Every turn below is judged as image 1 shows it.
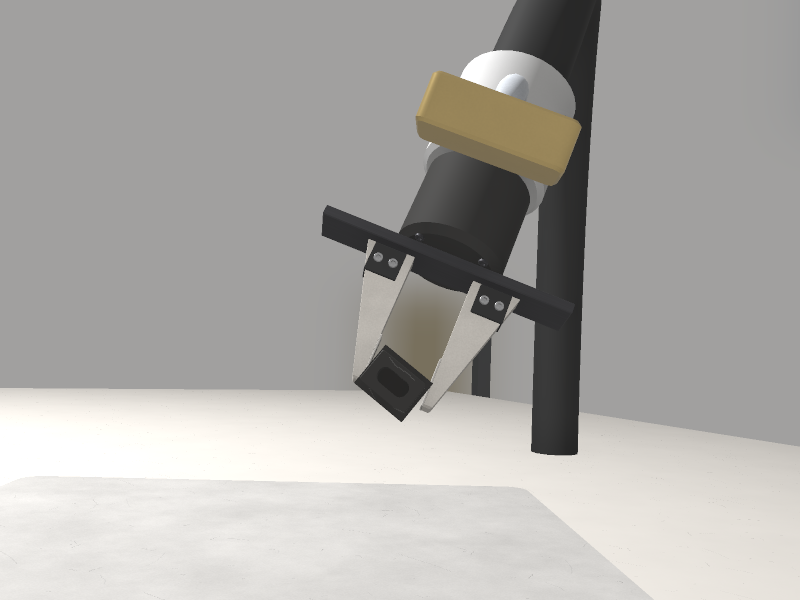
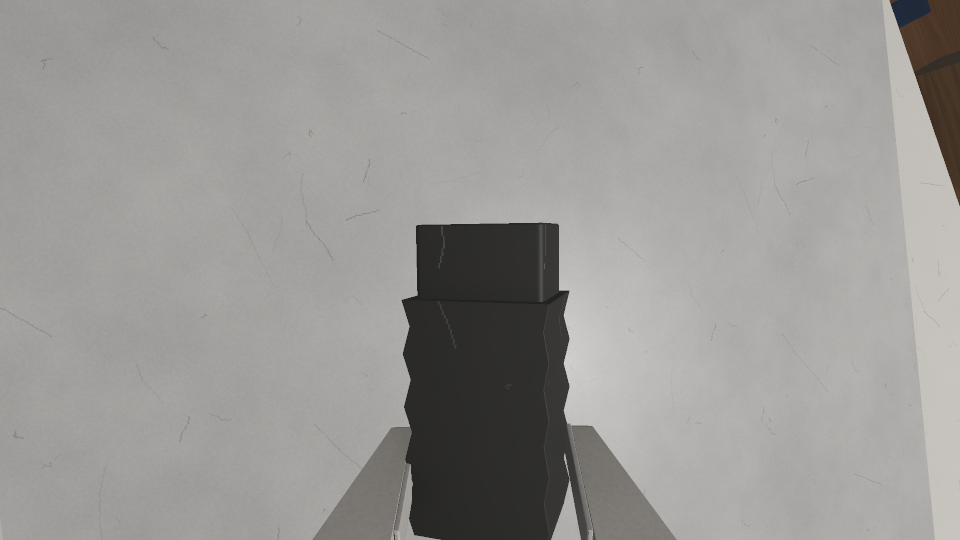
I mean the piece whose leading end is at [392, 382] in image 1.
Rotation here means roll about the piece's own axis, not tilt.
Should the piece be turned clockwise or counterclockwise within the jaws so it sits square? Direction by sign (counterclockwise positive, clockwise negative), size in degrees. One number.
+17
